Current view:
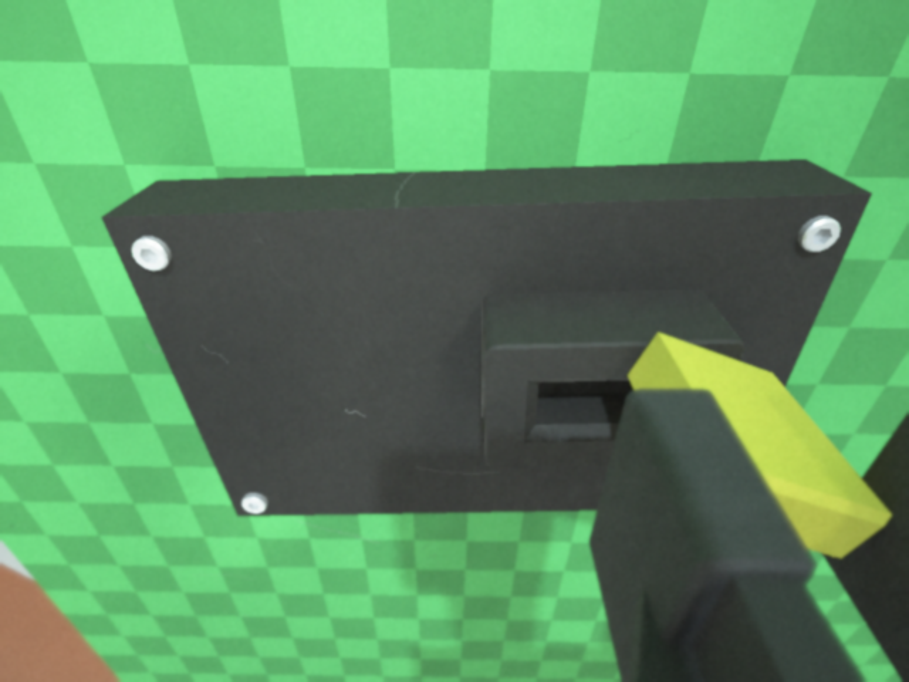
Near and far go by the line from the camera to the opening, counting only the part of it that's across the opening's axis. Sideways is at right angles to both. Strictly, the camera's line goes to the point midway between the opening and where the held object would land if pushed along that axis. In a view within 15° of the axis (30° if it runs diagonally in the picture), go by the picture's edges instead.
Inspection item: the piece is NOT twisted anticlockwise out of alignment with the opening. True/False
True

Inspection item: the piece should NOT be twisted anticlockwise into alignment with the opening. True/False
False

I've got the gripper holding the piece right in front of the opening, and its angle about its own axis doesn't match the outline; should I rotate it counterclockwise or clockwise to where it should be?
Rotate it 23° counterclockwise.

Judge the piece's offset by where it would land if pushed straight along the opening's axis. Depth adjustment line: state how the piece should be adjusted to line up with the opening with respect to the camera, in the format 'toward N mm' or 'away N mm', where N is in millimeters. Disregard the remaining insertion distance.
away 1.5 mm

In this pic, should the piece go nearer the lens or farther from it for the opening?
Farther

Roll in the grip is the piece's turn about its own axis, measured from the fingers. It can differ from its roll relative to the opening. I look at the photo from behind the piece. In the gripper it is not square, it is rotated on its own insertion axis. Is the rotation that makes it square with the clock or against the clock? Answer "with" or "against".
against

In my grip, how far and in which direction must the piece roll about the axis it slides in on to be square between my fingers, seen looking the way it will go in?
21° counterclockwise

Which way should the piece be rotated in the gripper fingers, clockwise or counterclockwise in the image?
Counterclockwise

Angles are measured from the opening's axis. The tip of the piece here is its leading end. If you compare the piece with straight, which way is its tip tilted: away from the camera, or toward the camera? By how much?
Away from the camera, 2 degrees

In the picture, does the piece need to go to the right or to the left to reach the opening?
It needs to go to the left.

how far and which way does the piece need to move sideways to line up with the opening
13.7 mm left

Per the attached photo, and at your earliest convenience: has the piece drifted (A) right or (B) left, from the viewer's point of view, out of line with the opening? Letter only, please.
A
